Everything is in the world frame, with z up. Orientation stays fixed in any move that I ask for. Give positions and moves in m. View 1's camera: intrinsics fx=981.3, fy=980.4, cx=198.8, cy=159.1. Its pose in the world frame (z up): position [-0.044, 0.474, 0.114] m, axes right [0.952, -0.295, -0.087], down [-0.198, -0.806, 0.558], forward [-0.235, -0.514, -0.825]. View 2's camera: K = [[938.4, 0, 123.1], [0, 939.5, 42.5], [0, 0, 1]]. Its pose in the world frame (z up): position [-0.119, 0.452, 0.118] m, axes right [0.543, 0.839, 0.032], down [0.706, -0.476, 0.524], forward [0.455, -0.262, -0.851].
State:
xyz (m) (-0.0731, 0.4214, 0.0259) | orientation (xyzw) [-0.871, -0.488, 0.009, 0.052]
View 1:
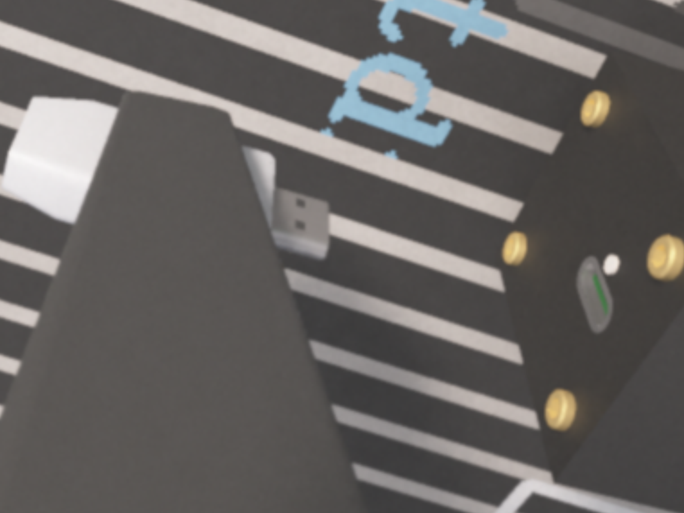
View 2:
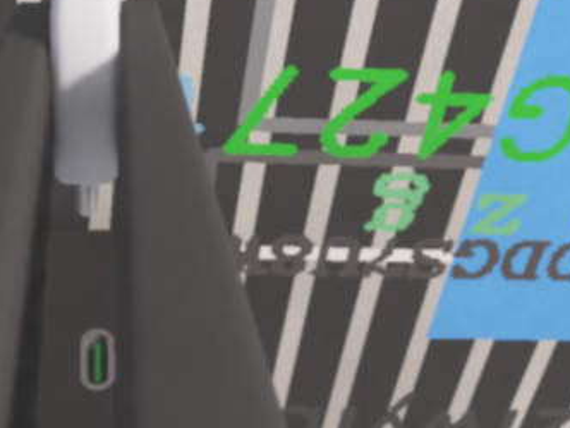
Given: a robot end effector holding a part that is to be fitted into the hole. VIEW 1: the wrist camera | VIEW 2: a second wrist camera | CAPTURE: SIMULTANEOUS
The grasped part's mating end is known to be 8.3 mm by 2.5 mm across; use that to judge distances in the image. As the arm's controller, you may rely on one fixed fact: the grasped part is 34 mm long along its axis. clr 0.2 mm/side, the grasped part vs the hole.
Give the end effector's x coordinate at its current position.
-0.0731
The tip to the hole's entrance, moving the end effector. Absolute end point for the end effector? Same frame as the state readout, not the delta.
(-0.0470, 0.4053, 0.0246)
